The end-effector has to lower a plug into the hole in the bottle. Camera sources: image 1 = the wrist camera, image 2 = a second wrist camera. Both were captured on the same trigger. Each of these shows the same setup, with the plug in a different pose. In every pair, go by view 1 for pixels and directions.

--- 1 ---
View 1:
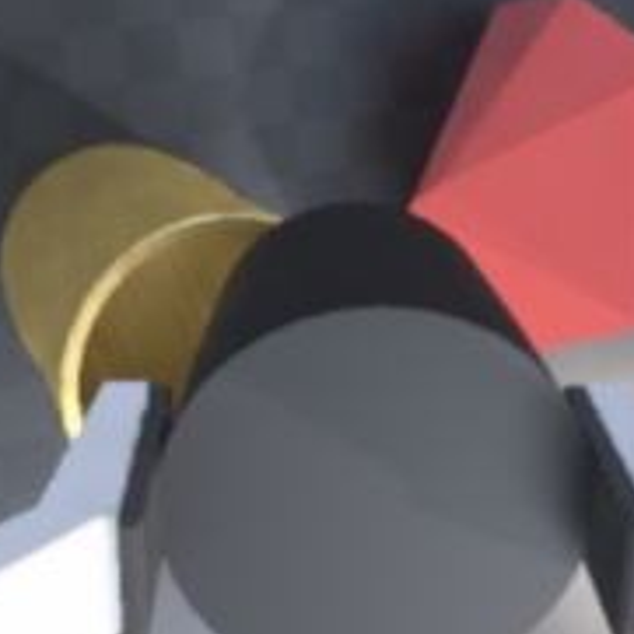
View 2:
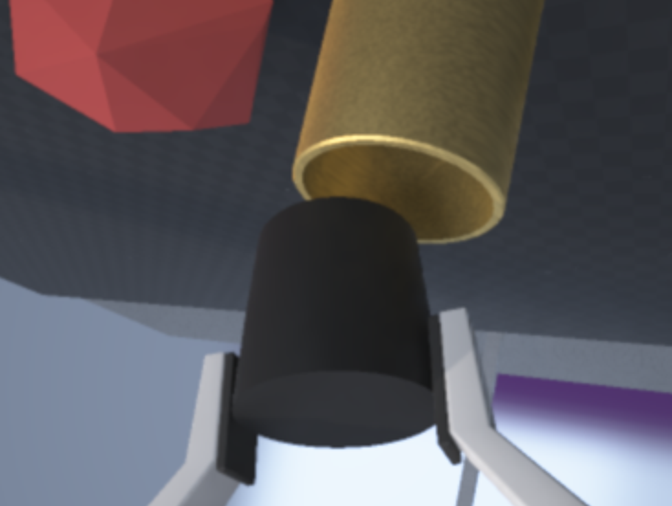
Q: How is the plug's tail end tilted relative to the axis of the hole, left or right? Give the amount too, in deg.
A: Left, 17°
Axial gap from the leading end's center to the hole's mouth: 8 mm

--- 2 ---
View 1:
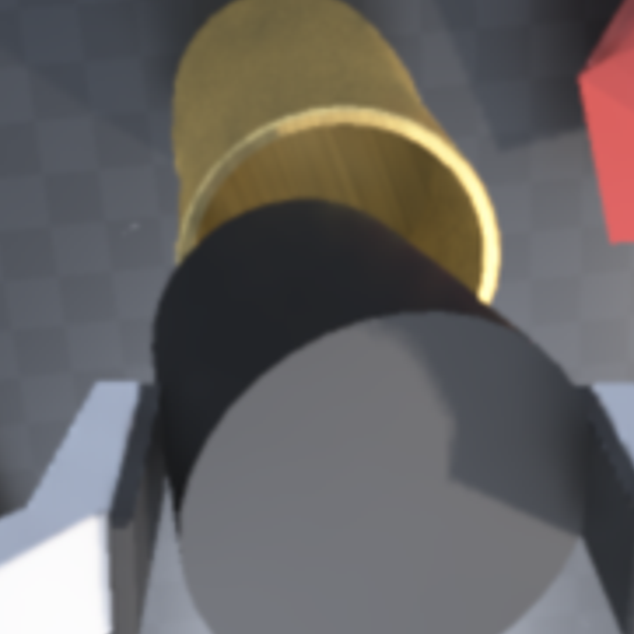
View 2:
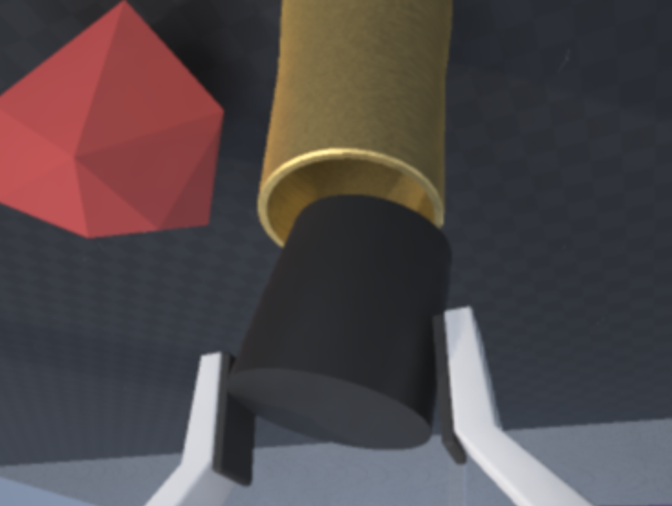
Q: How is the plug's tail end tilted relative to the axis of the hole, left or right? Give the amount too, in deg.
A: Right, 9°
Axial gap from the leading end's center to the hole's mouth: 11 mm

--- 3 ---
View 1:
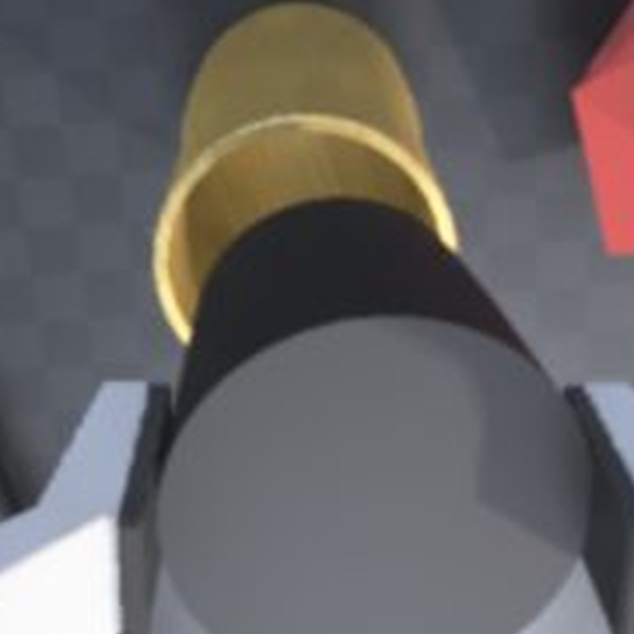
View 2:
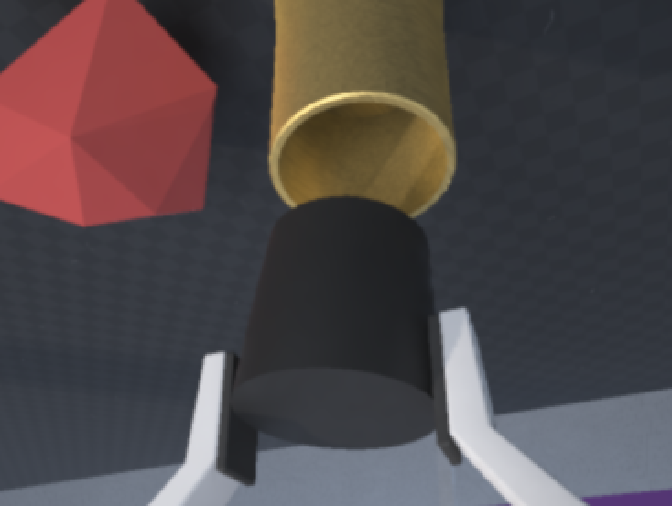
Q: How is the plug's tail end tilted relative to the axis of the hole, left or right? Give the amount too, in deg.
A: Right, 4°
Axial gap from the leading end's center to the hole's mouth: 19 mm

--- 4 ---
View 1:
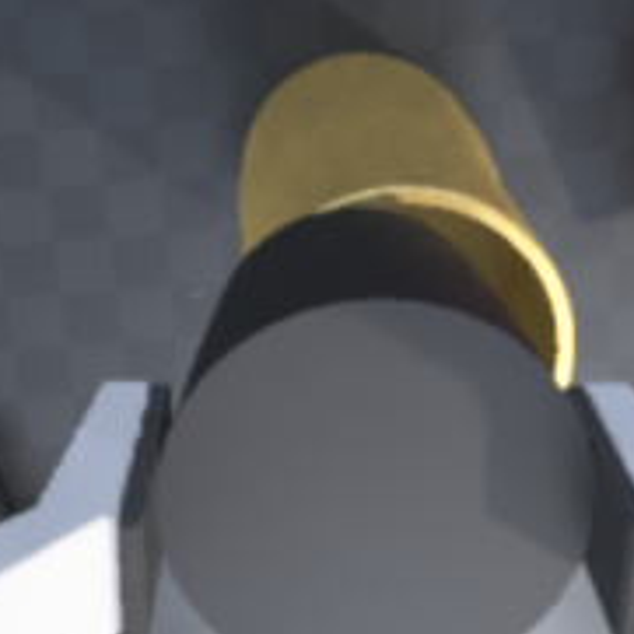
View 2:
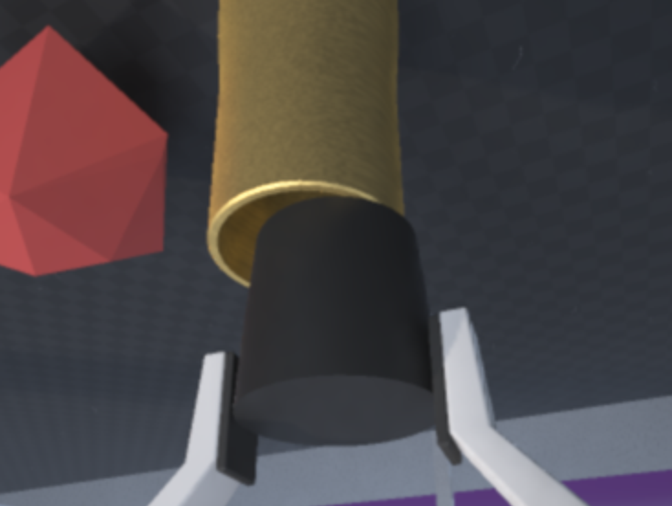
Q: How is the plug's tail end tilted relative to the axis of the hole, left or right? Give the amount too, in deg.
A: 0°
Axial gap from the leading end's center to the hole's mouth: 0 mm
